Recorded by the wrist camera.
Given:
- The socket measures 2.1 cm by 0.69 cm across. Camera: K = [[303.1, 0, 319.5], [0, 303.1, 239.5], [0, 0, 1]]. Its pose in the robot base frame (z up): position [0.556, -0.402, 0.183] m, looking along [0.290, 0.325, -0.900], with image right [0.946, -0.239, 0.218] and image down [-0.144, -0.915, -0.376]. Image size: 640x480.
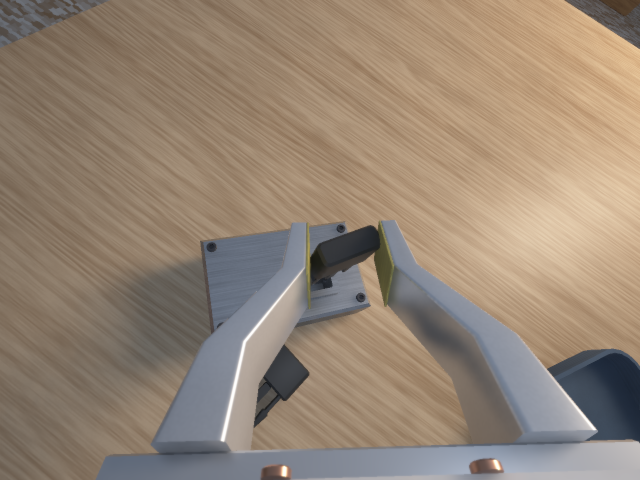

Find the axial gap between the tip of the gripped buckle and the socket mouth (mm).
22.2

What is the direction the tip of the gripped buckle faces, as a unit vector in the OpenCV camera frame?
[-0.22, 0.36, 0.91]

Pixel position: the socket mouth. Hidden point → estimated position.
x=312, y=284

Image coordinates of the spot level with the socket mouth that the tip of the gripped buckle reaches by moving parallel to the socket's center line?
x=316, y=284

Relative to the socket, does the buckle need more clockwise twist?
Yes.

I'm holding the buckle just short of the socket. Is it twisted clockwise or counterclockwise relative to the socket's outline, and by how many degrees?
Counterclockwise, 10.7 degrees.

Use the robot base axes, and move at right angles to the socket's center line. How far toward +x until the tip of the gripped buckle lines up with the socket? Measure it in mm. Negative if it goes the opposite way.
-1.9

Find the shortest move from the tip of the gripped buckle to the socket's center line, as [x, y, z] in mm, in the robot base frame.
[-1.9, 0.1, 0.0]

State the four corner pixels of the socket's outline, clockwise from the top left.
x=291, y=281, x=330, y=274, x=333, y=287, x=294, y=294

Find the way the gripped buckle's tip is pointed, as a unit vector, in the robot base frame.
[0.01, 0.02, -1.00]

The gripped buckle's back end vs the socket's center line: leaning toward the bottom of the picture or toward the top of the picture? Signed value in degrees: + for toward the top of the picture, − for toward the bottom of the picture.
-1.3

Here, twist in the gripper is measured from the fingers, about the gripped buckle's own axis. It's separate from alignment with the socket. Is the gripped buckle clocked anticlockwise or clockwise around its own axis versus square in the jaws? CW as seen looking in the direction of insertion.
Anticlockwise

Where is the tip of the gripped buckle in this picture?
x=326, y=272

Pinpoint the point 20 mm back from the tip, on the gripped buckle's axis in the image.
x=338, y=259
